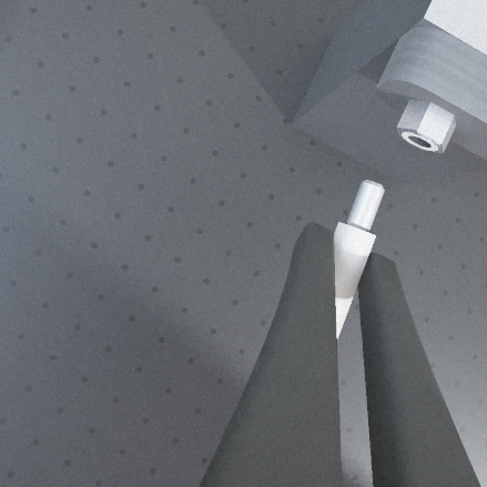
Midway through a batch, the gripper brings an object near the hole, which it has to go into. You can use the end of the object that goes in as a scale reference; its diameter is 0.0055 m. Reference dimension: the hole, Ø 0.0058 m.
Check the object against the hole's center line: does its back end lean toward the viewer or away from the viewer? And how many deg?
away, 5°

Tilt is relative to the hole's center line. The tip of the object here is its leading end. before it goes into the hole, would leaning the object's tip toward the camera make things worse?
yes

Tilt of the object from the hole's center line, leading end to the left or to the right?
left

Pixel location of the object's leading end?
(374, 182)

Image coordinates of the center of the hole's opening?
(419, 141)

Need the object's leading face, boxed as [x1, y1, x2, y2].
[366, 179, 382, 186]

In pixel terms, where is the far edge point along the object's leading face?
(374, 183)

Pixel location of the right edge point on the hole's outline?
(431, 146)

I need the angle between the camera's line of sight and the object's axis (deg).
84°

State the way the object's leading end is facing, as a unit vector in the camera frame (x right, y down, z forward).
[0.35, -0.94, 0.03]

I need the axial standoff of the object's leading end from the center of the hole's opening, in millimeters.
13.3 mm

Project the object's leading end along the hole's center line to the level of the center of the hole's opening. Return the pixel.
(398, 130)

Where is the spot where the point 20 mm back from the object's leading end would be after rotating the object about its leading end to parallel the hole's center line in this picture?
(336, 264)

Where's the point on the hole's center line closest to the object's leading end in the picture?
(395, 194)

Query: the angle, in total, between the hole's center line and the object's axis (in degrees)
7°
